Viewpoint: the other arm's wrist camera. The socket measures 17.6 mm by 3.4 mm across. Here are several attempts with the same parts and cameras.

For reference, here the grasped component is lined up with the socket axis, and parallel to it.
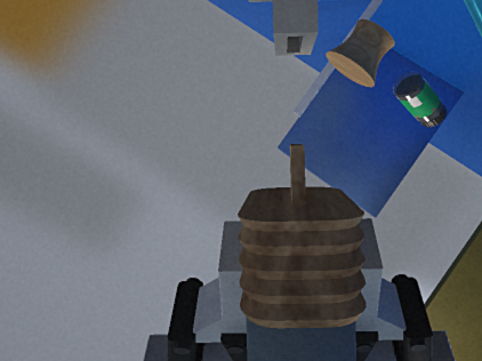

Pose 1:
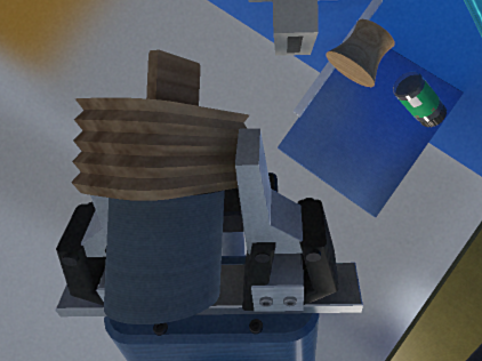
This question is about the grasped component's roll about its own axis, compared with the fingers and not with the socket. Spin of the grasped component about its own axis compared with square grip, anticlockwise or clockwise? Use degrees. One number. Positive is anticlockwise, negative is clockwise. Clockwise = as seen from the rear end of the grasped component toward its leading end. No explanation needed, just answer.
24
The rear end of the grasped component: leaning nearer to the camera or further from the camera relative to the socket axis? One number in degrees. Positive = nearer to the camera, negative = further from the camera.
1

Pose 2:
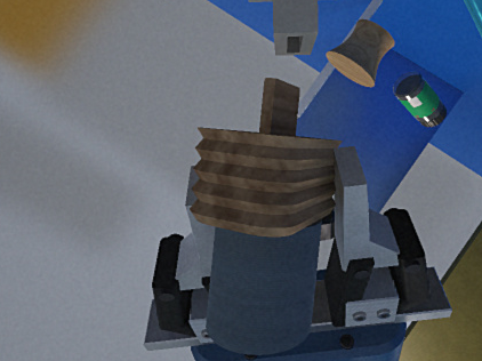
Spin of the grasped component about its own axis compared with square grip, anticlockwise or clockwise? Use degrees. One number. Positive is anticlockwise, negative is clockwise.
23
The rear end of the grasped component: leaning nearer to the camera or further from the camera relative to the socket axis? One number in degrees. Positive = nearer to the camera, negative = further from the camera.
0

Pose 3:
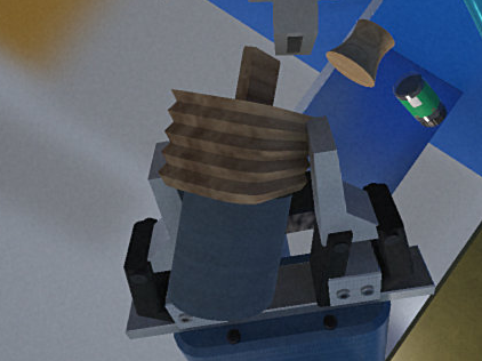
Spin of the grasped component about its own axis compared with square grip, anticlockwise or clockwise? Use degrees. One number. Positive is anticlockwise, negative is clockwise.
21
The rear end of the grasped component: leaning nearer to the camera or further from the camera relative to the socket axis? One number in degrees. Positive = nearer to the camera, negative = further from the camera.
-2

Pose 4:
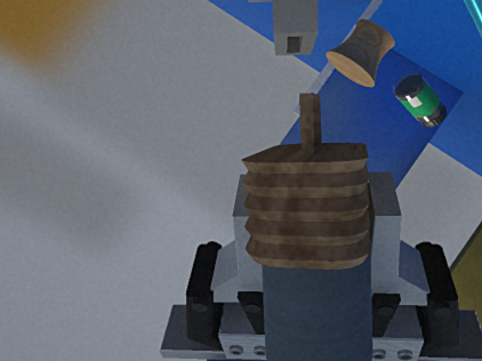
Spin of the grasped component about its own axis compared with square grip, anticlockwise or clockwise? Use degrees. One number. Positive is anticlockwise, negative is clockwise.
6
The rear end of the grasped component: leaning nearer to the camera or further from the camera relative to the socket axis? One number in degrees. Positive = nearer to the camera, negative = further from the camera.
-3

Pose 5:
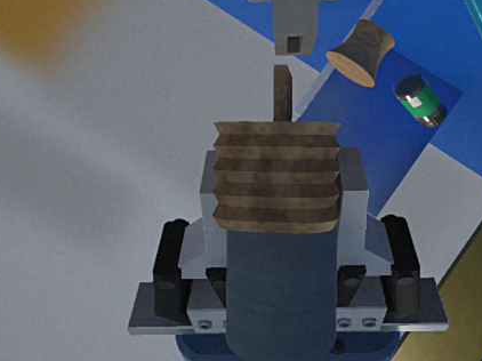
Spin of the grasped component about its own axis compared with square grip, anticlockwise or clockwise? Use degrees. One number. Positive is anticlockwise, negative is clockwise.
5
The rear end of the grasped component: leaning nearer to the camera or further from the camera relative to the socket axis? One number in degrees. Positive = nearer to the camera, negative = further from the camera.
1

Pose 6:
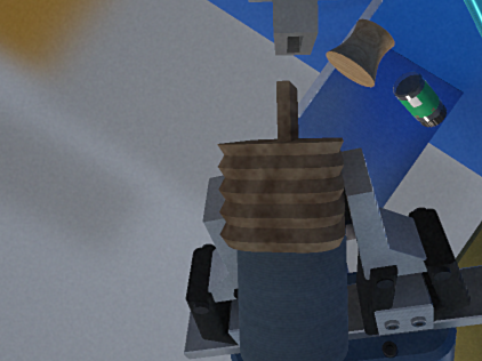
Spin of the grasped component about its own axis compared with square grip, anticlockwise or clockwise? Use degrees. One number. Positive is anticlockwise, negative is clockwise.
0
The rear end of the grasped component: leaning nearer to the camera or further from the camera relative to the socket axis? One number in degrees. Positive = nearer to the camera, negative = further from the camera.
0

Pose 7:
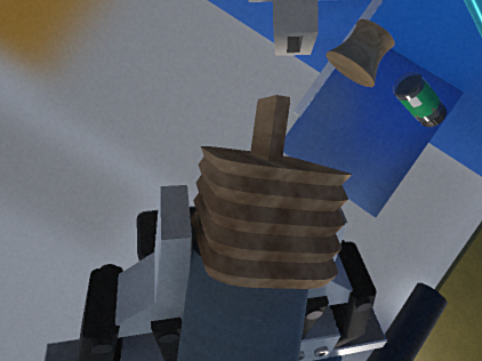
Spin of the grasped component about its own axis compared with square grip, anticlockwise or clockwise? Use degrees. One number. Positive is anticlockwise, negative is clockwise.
0
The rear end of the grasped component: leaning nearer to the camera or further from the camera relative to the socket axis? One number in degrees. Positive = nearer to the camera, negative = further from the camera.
1
